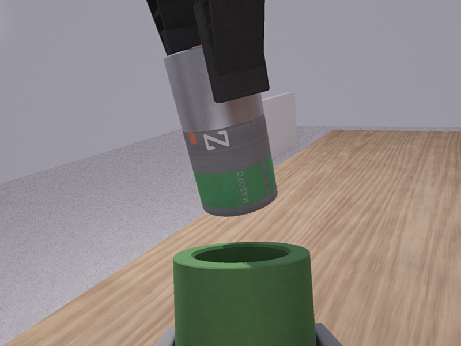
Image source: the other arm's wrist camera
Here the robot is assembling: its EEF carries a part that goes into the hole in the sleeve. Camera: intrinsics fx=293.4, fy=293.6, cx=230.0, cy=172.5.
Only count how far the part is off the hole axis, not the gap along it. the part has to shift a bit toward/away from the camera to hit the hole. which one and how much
toward, 19.9 mm

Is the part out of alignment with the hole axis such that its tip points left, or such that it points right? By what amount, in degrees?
9° right

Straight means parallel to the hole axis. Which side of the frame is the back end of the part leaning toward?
Left

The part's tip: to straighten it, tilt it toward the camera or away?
Toward, by 24°.

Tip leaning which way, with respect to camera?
Away from the camera.

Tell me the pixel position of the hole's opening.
[240, 251]

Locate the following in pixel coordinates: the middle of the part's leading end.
[239, 198]

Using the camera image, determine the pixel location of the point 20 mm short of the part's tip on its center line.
[230, 154]

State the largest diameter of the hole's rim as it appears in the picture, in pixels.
94

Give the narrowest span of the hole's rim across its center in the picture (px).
18

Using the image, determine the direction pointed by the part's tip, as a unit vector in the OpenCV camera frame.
[0.21, 0.92, 0.33]

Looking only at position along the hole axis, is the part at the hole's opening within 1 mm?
No

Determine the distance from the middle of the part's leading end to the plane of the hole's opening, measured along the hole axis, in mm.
19.2

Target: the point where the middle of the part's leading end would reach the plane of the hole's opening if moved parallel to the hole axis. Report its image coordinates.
[241, 243]

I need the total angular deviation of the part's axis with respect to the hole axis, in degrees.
26
